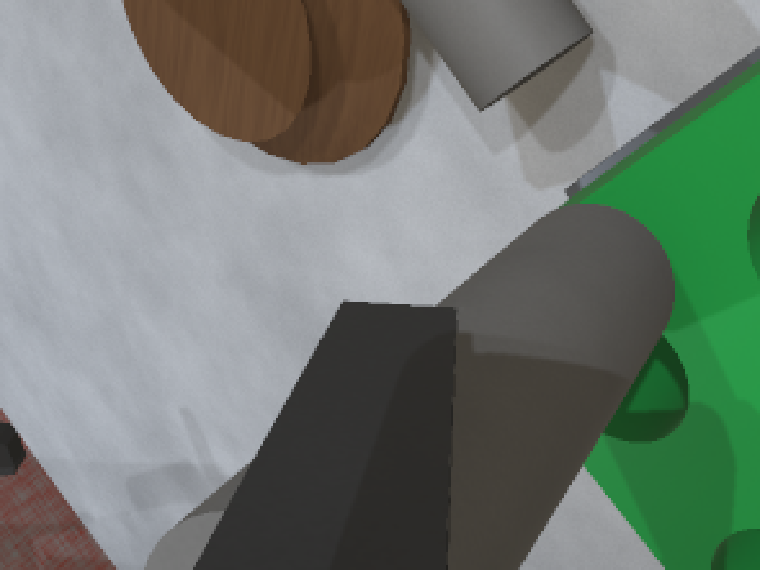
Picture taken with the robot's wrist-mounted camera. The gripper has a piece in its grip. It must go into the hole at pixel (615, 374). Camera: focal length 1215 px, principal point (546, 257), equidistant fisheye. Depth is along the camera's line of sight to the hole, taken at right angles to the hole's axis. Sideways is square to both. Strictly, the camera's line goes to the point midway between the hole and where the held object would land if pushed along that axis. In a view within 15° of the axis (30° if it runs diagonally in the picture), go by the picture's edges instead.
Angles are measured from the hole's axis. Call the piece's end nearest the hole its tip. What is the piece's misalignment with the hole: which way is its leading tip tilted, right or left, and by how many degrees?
Left, 3.3 degrees
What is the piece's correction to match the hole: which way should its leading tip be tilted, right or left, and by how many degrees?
Right, 3.3 degrees
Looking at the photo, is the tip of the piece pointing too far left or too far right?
It's pointing too far left.
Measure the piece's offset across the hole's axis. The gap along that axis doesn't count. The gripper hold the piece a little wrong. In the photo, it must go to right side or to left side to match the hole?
Right side
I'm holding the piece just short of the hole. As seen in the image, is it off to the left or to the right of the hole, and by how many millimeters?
To the left, 13.6 mm
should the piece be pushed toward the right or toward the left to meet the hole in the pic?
toward the right
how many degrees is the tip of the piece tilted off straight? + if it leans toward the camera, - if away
-19.3°
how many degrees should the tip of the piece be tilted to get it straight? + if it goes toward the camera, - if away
+19.3°
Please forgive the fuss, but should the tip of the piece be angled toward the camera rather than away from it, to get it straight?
Yes
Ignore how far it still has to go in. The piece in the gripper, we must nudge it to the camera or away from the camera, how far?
Away from the camera, 15.4 mm.
